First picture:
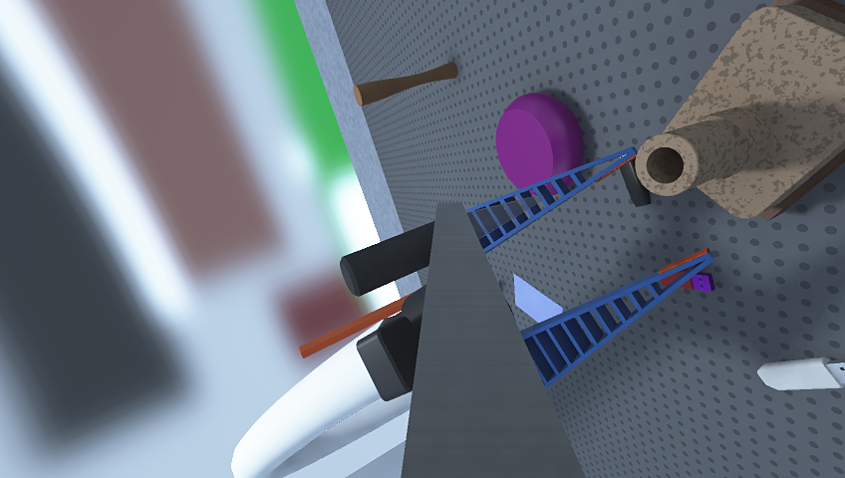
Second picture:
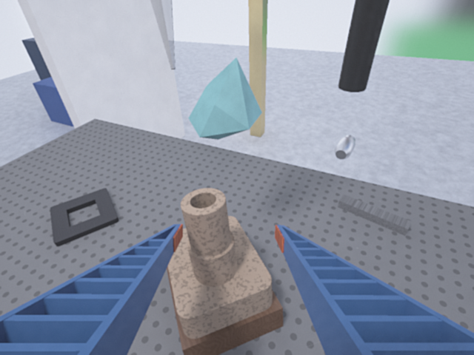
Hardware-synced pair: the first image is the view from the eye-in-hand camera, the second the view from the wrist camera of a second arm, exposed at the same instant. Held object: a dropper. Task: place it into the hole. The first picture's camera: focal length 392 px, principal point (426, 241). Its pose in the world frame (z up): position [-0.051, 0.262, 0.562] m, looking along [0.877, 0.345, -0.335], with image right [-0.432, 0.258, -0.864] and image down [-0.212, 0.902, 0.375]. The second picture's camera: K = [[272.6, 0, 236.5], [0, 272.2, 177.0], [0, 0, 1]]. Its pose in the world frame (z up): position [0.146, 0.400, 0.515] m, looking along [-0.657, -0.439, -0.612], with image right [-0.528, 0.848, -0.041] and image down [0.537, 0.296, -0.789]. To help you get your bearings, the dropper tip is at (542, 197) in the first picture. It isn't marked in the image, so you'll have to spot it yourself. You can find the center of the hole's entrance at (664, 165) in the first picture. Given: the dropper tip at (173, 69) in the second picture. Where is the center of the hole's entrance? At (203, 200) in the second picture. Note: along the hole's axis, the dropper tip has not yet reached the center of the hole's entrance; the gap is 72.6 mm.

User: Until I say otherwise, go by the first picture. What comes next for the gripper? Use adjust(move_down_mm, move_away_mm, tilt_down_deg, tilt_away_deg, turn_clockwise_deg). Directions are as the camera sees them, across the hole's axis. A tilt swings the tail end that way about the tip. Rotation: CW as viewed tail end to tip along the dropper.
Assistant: adjust(4.2, 3.1, -3, -3, 0)

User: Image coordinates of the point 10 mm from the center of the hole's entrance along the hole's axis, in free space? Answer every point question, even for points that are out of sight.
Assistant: (650, 170)

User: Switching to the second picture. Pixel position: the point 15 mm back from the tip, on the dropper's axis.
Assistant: (166, 32)

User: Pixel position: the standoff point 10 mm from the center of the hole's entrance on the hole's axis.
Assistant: (200, 186)

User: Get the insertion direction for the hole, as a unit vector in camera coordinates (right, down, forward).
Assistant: [0.09, 0.85, 0.51]

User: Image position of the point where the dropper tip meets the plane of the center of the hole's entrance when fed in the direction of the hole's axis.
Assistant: (198, 196)

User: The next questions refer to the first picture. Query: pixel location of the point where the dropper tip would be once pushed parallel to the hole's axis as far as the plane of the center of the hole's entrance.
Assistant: (667, 153)
